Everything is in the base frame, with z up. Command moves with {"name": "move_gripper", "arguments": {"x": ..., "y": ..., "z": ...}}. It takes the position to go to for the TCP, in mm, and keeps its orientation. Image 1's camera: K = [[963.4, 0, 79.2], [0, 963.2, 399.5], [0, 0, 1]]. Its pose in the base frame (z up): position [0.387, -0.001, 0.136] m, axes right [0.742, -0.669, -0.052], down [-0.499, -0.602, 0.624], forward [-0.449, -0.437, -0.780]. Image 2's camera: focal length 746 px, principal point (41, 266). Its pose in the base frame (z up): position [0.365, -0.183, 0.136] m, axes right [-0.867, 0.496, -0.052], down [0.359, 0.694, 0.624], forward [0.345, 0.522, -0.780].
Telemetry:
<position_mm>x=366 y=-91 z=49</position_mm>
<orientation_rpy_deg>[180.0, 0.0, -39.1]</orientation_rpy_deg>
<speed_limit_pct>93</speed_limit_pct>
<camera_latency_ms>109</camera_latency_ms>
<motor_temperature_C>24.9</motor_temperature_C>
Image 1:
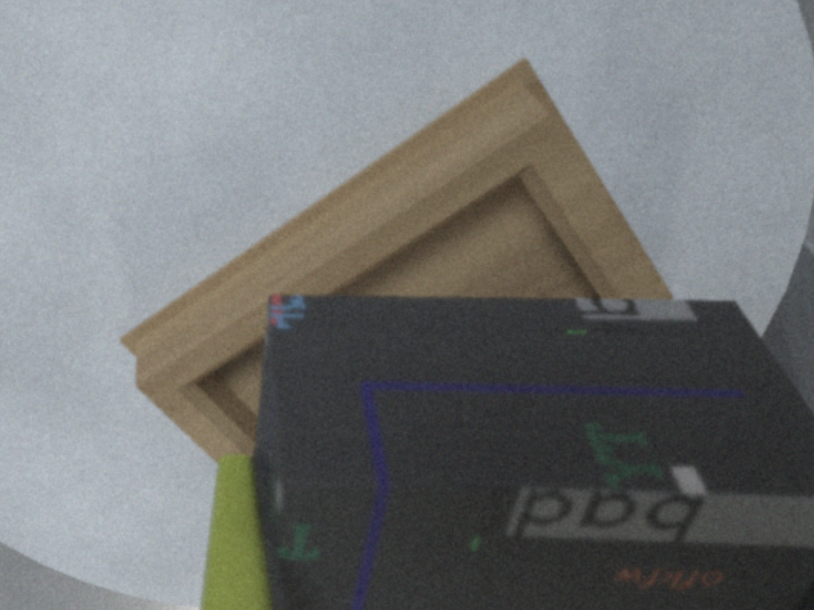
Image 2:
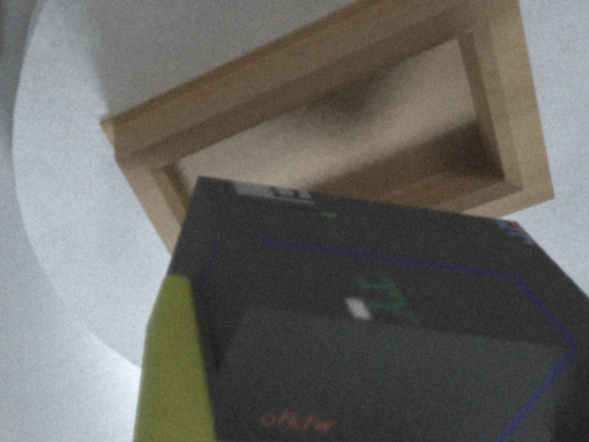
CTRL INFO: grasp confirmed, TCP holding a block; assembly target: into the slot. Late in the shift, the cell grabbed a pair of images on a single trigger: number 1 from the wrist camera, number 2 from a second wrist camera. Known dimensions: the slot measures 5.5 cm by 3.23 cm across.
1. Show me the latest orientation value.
[180.0, 0.0, -39.1]
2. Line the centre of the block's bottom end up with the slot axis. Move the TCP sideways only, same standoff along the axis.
{"name": "move_gripper", "arguments": {"x": 358, "y": -96, "z": 49}}
